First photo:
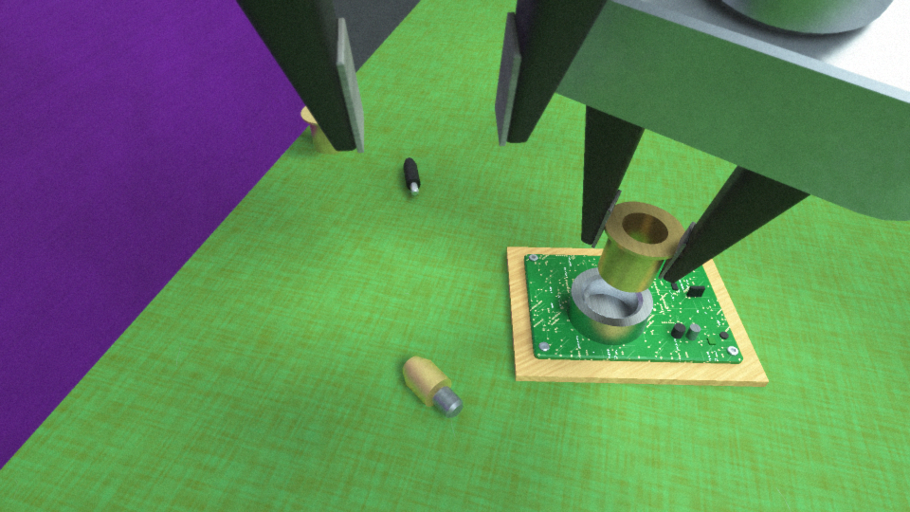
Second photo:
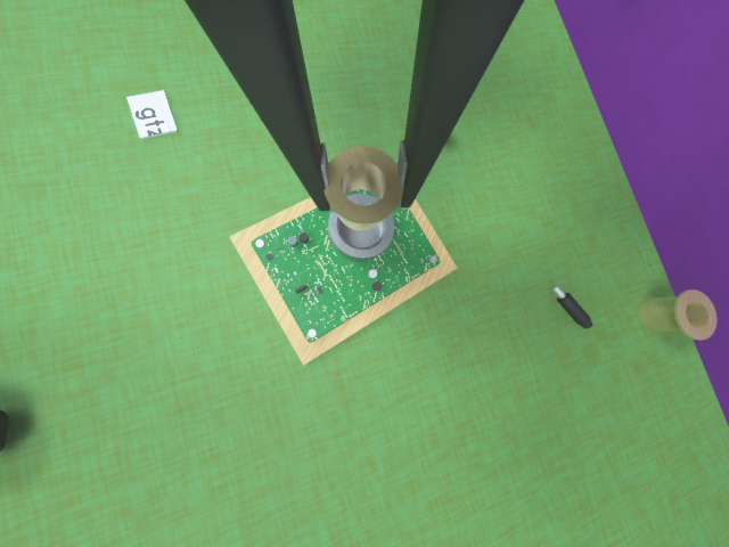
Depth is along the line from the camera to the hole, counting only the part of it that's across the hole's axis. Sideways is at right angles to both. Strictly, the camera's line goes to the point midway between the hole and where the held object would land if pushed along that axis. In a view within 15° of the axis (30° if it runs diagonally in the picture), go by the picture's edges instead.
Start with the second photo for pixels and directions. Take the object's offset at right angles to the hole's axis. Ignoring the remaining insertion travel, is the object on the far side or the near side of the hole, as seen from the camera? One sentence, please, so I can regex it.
It is on the far side.
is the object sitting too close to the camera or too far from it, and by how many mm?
too far from the camera, 2 mm
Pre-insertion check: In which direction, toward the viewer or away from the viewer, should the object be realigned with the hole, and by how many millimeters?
Toward the viewer, 2 mm
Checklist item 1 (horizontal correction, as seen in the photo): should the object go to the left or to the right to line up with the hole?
Right
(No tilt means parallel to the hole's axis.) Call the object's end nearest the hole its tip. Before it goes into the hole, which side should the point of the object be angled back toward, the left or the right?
It should be angled back toward the left.
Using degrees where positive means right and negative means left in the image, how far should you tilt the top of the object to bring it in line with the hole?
4°
